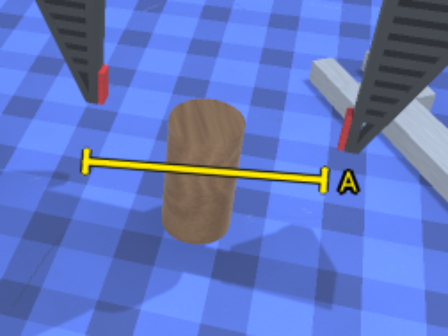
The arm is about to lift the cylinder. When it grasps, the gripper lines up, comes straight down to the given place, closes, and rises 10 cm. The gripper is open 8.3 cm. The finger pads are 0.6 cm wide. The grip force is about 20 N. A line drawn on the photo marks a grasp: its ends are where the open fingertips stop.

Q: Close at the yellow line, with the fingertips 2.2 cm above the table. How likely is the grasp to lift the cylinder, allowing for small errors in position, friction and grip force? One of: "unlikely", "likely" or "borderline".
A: likely
